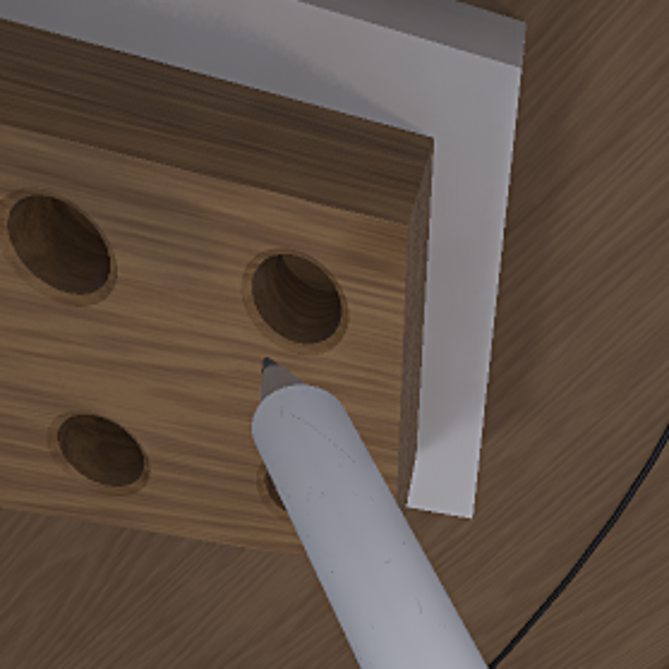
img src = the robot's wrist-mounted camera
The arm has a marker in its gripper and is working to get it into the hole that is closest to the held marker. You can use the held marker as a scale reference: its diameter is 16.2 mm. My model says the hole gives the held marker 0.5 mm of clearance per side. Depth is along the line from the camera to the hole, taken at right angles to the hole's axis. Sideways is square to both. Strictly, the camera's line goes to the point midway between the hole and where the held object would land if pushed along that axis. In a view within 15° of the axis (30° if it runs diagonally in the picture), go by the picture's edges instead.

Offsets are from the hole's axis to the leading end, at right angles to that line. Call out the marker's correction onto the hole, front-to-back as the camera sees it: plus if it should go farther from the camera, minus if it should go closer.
+0.8 mm
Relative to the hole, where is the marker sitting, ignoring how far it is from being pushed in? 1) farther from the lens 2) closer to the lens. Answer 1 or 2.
2
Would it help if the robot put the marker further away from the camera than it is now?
Yes
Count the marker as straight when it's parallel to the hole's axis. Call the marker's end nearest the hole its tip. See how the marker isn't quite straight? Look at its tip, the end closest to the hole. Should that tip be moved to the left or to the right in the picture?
Right
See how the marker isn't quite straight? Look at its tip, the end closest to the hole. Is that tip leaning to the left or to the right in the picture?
Left
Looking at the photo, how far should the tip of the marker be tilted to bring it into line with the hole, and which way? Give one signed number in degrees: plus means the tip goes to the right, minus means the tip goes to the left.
25°
